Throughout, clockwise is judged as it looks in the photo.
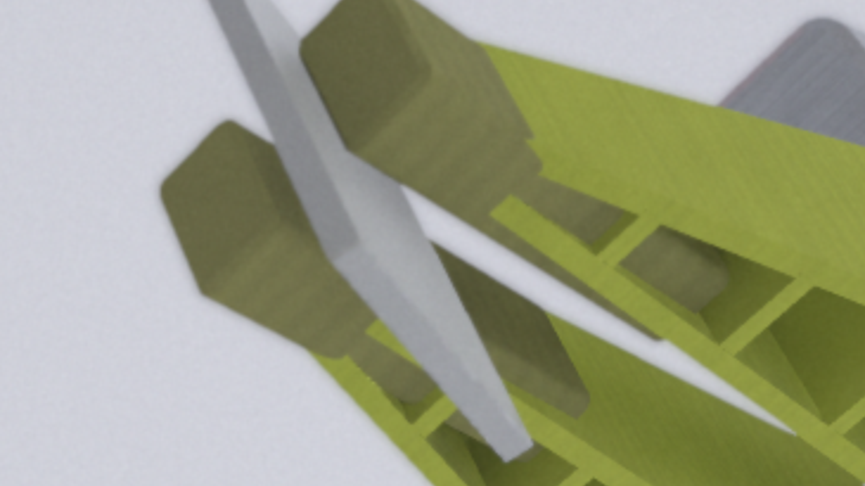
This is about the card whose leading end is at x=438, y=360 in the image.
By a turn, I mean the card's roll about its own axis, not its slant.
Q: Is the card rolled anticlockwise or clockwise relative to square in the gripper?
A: clockwise
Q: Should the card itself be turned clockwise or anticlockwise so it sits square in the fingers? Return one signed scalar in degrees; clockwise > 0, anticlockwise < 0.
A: -15
